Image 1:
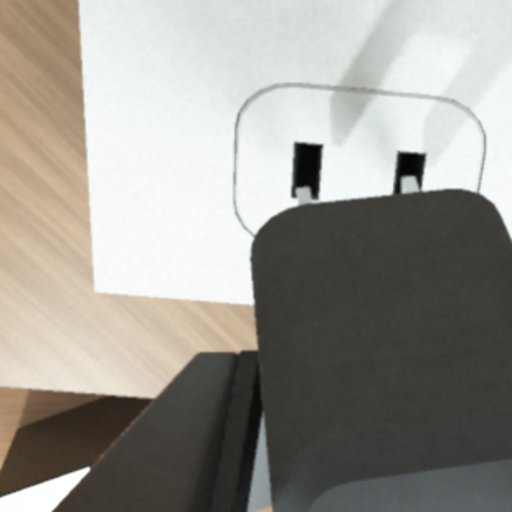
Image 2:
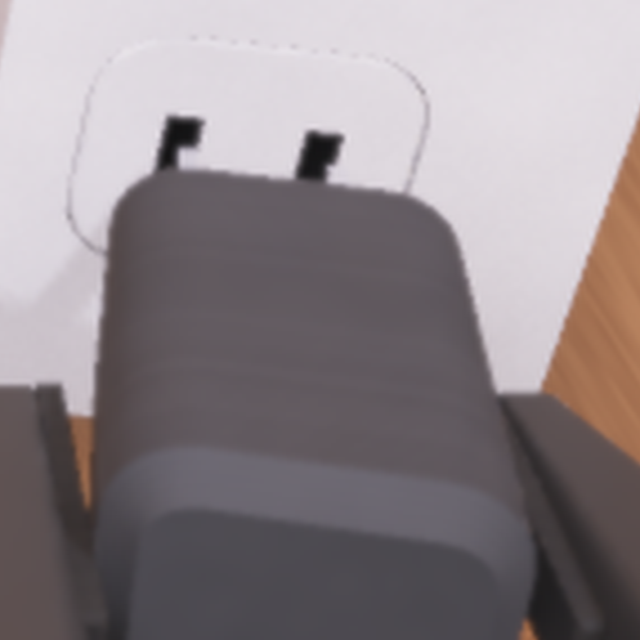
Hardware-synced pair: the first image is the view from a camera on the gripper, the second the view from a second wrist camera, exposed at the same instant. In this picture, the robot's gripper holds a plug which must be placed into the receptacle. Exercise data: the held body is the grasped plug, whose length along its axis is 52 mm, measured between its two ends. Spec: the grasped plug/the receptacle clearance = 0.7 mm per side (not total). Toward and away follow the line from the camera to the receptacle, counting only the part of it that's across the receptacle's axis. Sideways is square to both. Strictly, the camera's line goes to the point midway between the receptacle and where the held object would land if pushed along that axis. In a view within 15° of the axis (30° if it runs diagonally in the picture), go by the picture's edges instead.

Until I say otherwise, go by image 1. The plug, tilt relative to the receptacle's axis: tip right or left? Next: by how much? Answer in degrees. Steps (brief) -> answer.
Tip at (356, 202)
30 mm back along its center line: (398, 375)
If it were straight, that would be at (343, 376)
The difference has a component of 54.2 px right
At about 10.23 px/mm, that's 54.2 / 10.23 = 5.3 mm
Its back end leans asin(5.3 / 30) = 10° that way, so its tip points left
=> 10° left
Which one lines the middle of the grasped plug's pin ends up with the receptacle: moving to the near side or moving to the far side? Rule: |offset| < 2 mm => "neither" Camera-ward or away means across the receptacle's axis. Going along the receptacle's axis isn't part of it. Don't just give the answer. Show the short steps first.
Image 1: tip at (356, 202), receptacle at (357, 176)
Image 2: tip at (258, 186), receptacle at (245, 163)
Let g be the gap along the axis, d the offset away from image 1's camera, and s the offset to the right in image 1
s ≈ 0.1 mm
In image 1 it looks 3.2 mm out along the axis: 0.55 g + 0.84 d = 3.2
In image 2 it looks 2.2 mm out along the axis: 0.6 g - 0.7 d - 0.38 s = 2.2
Solving: g = 4.6 mm, d = 0.8 mm
=> neither
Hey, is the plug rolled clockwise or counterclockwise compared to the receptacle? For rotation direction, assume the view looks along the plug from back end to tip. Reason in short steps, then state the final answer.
Across its tip, its midline runs from (297, 208) to (413, 196)
Matched to the receptacle, that would run from (297, 203) to (413, 201)
So it's rolled about 6° counterclockwise
=> counterclockwise
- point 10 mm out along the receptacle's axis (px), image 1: (354, 222)
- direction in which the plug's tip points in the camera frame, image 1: [-0.17, -0.52, 0.84]
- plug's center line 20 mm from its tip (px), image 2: (272, 334)
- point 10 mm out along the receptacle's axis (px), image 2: (272, 231)
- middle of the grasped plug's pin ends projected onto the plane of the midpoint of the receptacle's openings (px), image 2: (246, 155)
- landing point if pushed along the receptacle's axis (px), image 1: (357, 181)
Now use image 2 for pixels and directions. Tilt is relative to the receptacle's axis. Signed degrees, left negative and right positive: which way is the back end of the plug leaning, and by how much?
-9°
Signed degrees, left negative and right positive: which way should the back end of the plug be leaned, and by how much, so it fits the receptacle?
+9°
